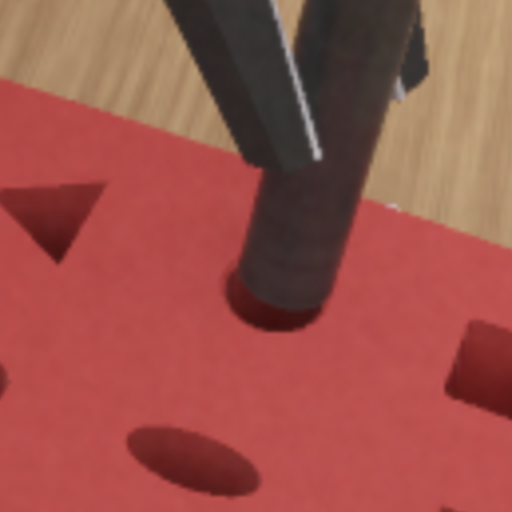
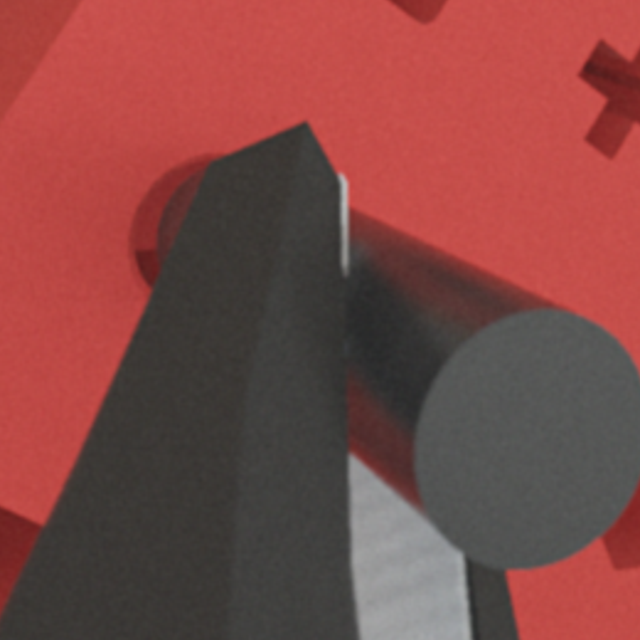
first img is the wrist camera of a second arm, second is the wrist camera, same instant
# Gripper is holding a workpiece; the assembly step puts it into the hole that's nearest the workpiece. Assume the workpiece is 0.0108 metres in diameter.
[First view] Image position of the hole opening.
(275, 289)

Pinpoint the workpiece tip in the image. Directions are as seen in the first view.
(286, 274)

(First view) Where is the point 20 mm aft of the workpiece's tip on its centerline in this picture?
(326, 130)

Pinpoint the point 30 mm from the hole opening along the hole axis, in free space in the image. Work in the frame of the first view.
(308, 89)

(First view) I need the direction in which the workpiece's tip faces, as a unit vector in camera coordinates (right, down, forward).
[-0.11, 0.65, 0.75]

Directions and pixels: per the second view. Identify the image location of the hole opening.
(211, 237)

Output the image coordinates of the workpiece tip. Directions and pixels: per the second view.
(233, 238)

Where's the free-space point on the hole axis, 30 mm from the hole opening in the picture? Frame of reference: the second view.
(410, 404)

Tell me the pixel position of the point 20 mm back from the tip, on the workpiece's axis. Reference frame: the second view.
(331, 303)

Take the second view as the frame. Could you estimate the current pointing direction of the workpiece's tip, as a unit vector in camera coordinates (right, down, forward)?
[-0.35, -0.06, 0.94]

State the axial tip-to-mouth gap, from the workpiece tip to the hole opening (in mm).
3.0 mm

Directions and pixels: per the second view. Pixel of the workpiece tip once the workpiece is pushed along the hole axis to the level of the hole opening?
(217, 225)

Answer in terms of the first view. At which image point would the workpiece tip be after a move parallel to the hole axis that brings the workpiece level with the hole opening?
(283, 291)

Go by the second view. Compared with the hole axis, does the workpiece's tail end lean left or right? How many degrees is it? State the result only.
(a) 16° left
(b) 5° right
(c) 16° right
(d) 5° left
d

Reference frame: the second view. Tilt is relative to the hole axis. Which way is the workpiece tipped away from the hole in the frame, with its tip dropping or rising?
dropping

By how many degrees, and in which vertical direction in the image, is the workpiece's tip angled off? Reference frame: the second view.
7° down

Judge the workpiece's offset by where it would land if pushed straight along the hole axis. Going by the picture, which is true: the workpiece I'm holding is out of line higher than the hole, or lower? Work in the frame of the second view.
higher

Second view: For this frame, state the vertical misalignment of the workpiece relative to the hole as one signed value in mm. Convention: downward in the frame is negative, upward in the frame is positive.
+0.8 mm

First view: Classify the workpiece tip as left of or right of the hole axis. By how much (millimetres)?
Right, 0.9 mm

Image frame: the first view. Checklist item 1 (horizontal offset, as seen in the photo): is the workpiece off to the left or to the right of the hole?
Right

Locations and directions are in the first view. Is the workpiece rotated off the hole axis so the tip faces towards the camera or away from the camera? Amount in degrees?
Towards, 7°

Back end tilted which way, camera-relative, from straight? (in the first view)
Away from the camera.
